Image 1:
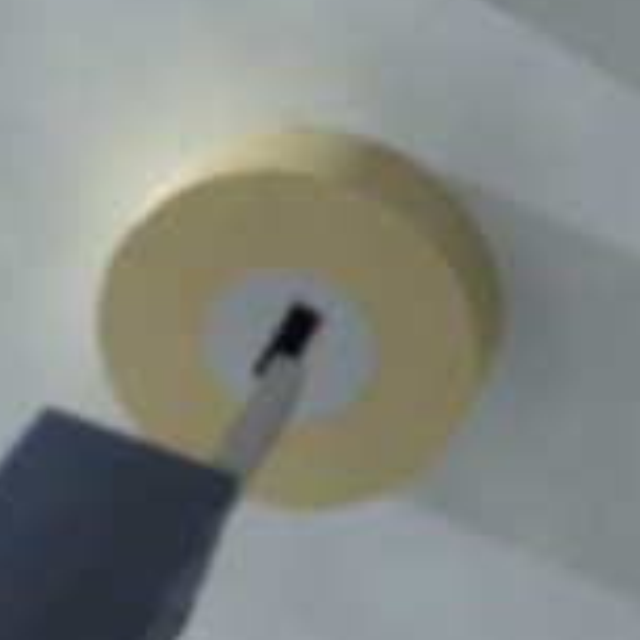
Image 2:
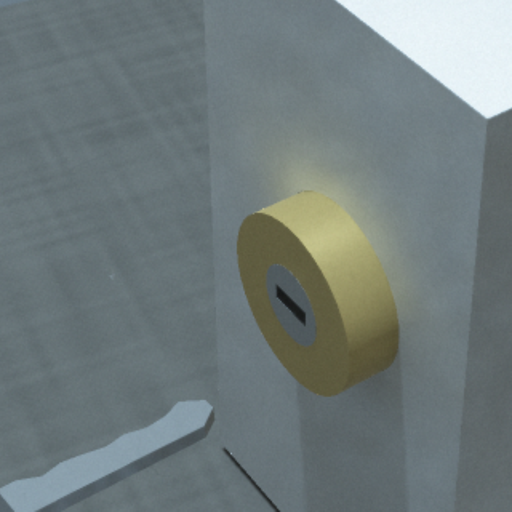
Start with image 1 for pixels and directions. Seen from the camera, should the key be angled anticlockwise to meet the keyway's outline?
No
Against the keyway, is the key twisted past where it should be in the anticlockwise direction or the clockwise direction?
anticlockwise
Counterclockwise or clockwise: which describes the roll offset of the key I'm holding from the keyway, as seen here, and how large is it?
Counterclockwise, 10°.
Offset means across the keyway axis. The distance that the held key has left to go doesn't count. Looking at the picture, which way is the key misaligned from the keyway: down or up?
Up
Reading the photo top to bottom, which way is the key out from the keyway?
Toward the top
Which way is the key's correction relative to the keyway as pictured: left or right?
Left
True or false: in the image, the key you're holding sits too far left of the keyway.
False
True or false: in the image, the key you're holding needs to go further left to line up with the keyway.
True
